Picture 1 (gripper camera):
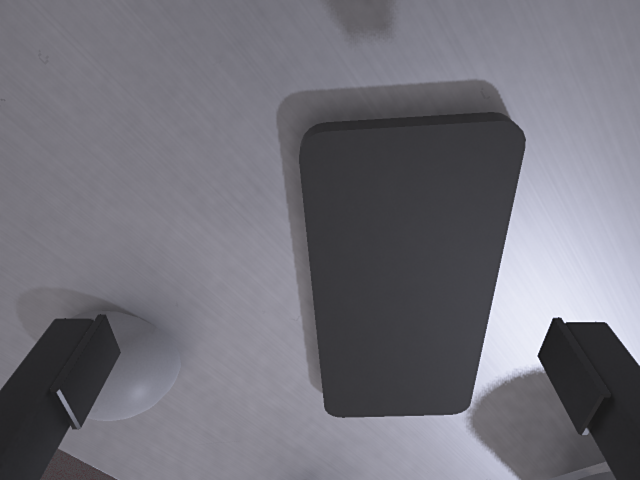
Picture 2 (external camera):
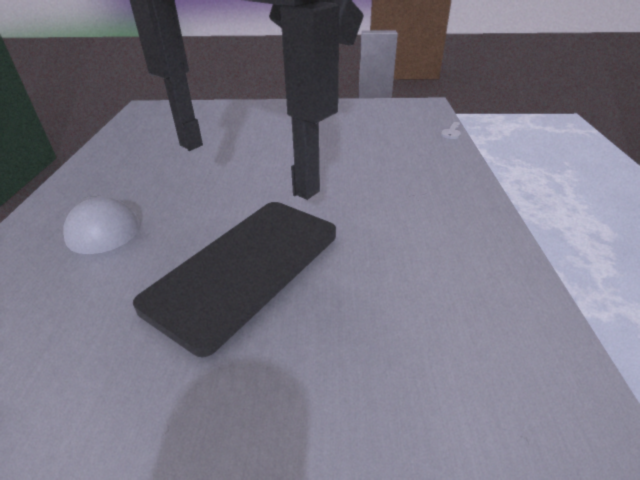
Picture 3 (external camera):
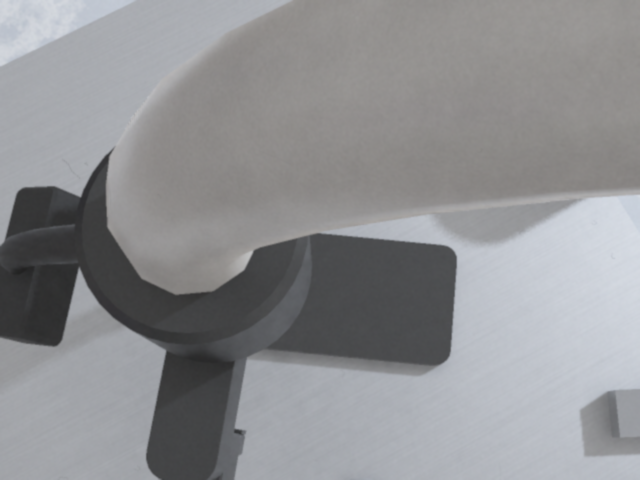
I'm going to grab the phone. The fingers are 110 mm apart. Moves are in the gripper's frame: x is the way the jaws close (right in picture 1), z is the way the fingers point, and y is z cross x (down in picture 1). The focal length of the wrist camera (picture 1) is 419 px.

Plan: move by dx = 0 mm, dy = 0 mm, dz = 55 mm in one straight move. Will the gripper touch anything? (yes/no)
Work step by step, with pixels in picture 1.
Path of the gripper's tip: (327, 334) to (327, 222)
Height above the table: 59 mm to 3 mm
After 51 mm, a finger hits the phone at (488, 213).
Answer: yes
